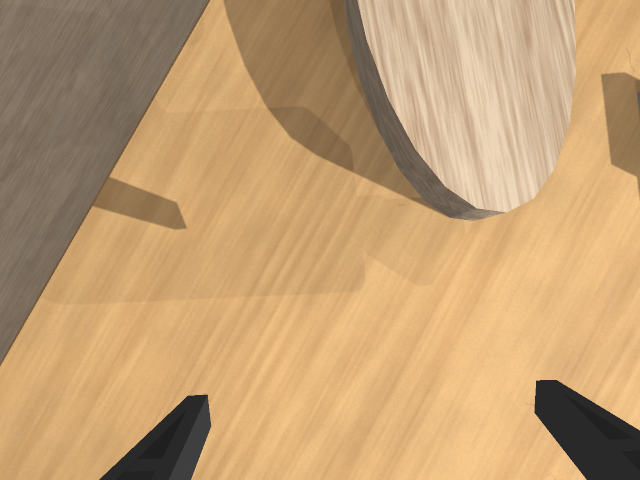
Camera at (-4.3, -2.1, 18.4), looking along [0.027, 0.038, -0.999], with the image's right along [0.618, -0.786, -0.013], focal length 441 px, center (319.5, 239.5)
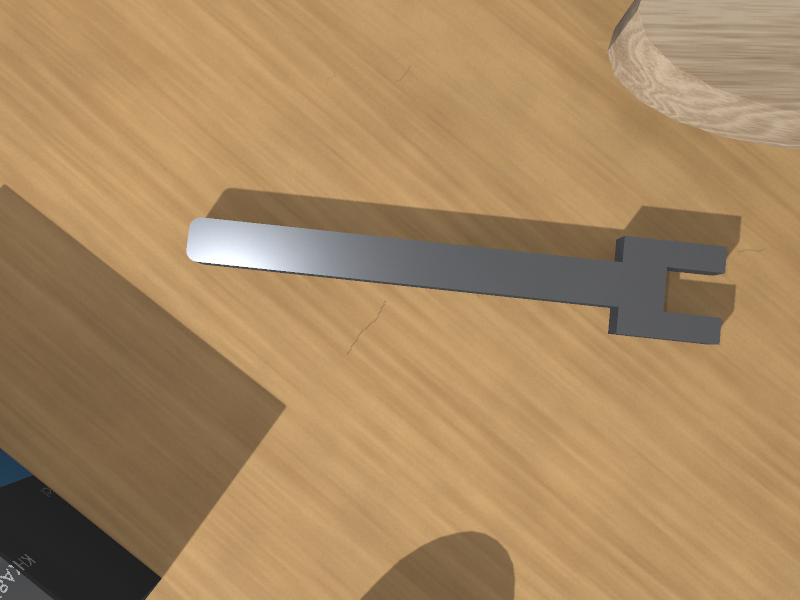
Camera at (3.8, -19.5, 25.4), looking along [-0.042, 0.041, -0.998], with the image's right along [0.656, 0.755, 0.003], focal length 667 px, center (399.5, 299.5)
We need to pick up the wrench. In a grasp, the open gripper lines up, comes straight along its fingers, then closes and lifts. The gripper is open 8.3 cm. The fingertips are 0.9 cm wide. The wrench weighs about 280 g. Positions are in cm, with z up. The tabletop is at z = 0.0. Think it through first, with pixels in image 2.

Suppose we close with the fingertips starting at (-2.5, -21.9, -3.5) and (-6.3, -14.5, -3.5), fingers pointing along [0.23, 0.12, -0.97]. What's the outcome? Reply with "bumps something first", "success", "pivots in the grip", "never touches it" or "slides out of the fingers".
Open fingertips: (261, 266) and (331, 92)
Their height above the table: -3.5 cm
Way in: a finger hits the wrench at (190, 244).
Answer: bumps something first
